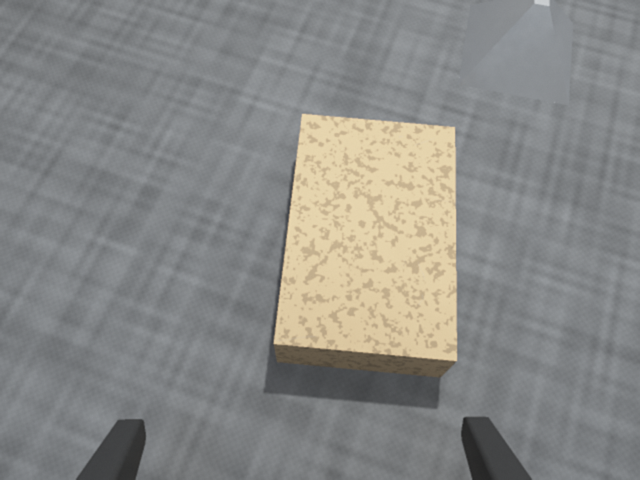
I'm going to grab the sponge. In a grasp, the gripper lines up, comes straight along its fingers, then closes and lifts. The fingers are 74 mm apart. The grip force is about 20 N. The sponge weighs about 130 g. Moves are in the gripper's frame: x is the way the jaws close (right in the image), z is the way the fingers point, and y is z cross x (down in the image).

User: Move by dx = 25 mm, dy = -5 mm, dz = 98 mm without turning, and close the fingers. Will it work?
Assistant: Yes

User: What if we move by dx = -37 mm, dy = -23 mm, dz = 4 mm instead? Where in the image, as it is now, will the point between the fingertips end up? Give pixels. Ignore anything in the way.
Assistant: (139, 336)

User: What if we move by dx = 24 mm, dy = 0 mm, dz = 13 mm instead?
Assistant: (397, 388)

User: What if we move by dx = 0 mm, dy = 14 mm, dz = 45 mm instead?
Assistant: (304, 357)
